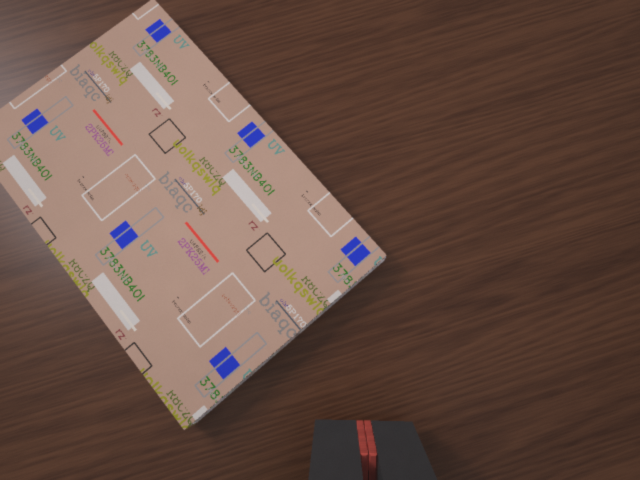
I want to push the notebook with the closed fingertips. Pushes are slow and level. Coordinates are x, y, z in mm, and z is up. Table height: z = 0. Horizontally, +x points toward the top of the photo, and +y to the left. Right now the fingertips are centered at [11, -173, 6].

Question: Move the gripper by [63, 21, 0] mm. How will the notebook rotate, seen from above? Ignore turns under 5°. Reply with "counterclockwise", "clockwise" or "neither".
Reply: counterclockwise

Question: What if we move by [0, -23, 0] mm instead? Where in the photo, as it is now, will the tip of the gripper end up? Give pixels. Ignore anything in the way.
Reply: [433, 456]
